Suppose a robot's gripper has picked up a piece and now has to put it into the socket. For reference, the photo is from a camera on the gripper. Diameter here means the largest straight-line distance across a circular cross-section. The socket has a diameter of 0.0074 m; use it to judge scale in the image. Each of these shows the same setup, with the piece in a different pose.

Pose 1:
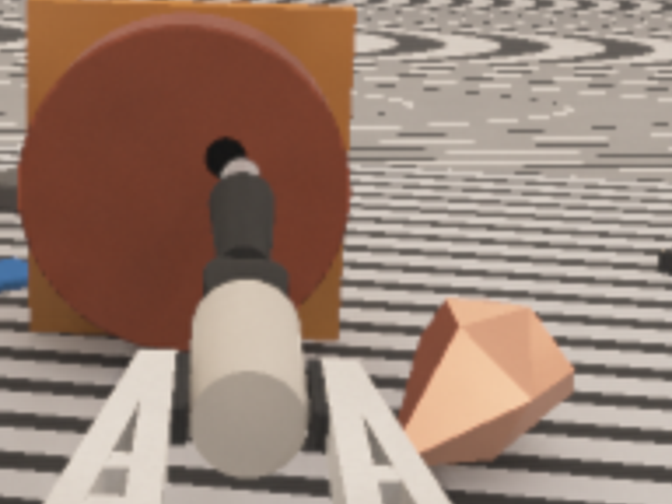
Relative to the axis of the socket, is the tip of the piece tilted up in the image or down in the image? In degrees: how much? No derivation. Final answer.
up, 3°

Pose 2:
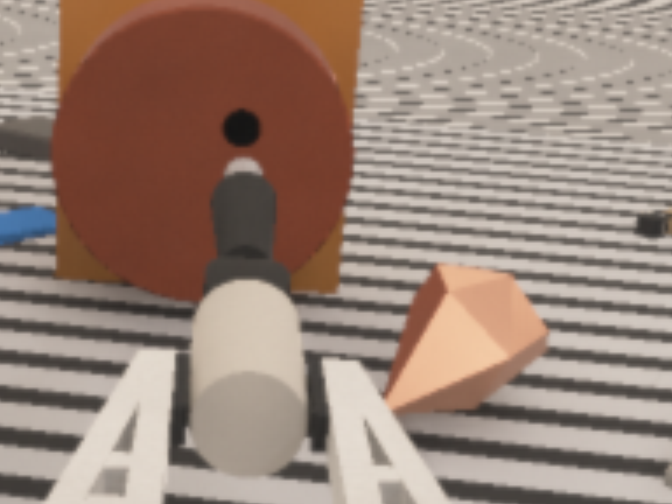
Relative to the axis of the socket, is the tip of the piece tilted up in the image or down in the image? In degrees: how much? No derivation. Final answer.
0°

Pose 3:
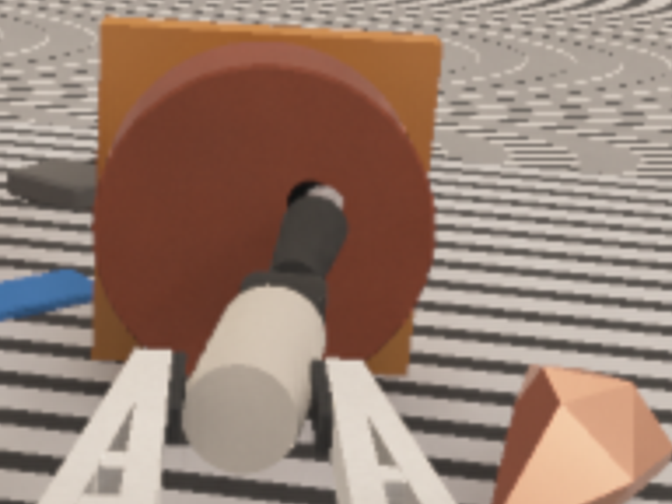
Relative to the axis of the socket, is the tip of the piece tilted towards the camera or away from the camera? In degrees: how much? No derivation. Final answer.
away, 5°

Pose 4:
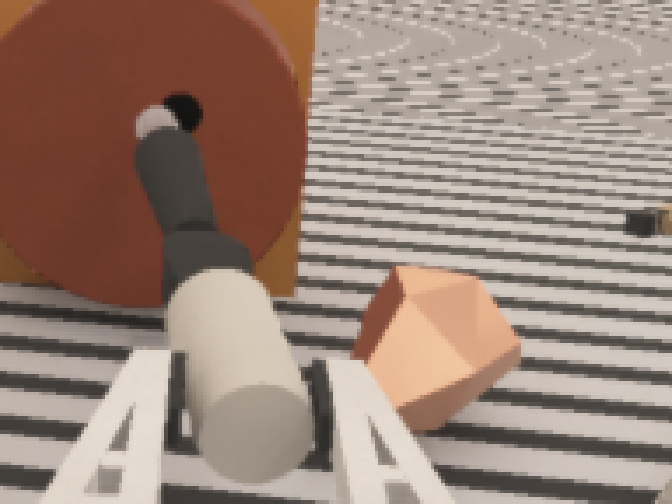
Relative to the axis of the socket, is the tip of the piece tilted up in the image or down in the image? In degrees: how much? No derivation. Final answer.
up, 6°

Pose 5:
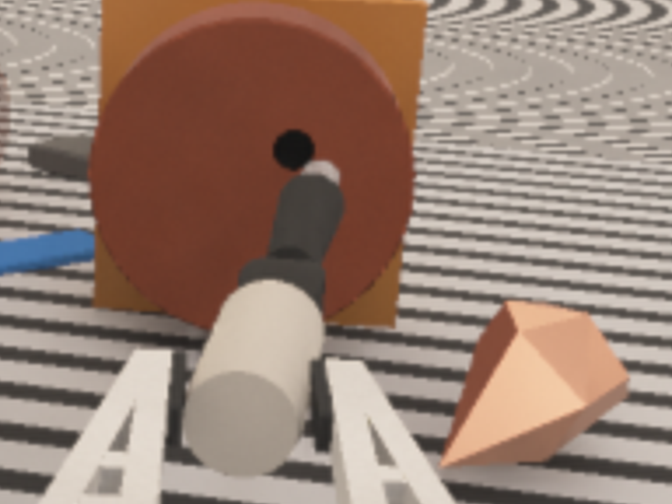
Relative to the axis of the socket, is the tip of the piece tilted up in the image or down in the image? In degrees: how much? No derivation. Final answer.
up, 1°

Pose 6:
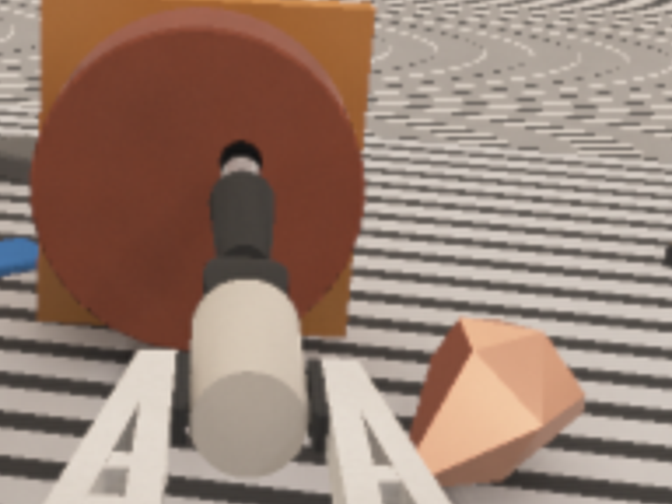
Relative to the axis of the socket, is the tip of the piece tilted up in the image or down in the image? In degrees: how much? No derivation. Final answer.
0°

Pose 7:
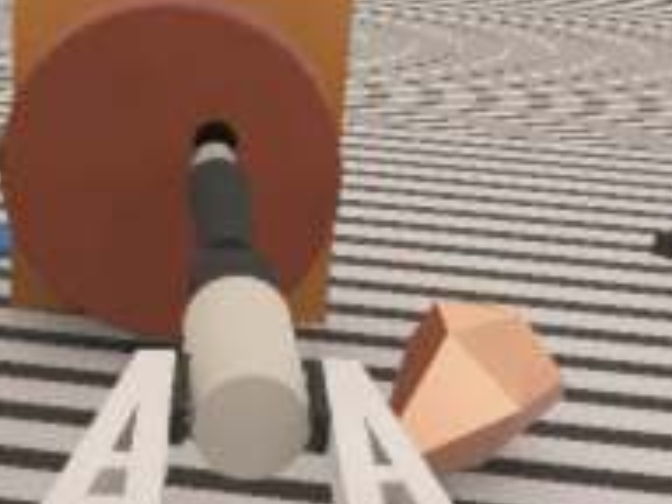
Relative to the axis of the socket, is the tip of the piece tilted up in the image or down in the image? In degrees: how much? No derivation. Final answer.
up, 2°

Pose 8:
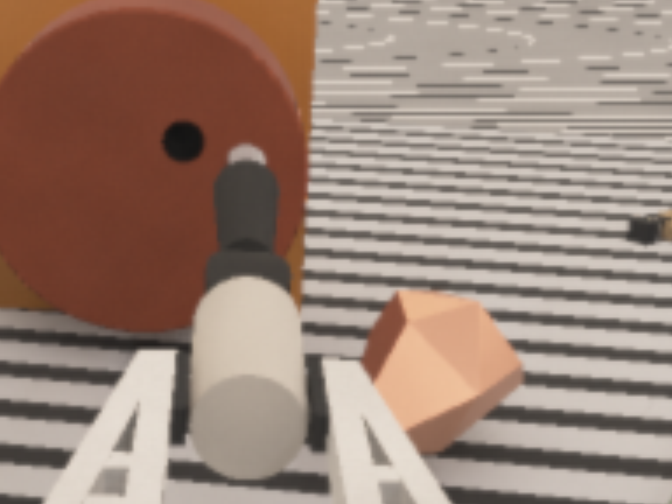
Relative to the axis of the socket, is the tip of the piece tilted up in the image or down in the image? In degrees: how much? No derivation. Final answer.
up, 1°
